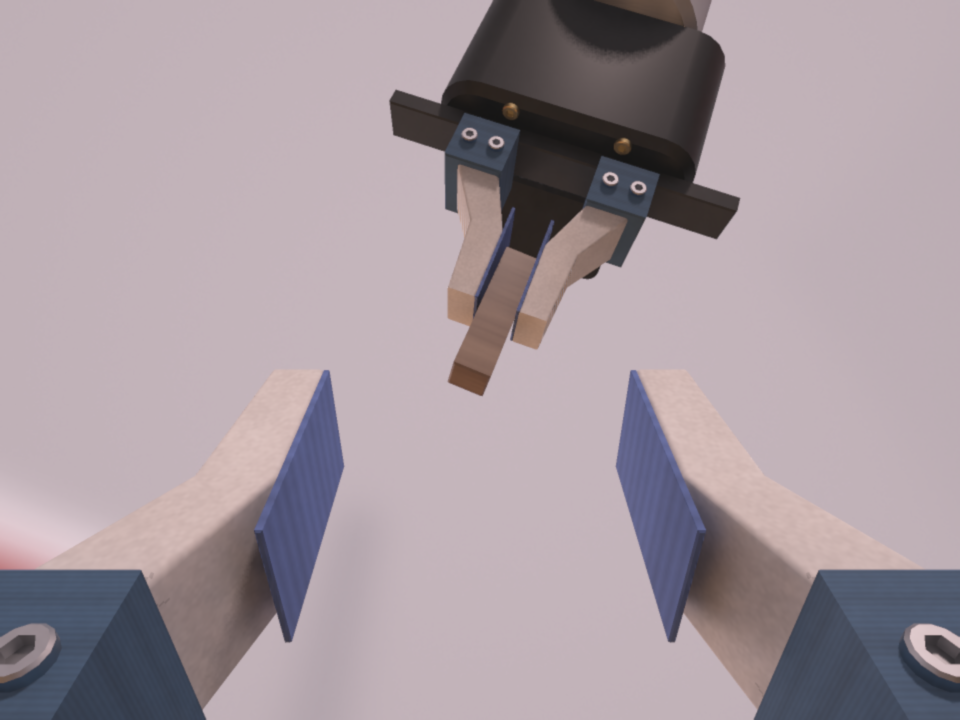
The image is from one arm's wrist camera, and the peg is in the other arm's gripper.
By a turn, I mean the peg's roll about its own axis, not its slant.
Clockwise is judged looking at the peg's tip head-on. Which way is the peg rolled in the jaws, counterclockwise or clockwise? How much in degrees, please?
clockwise, 5 deg
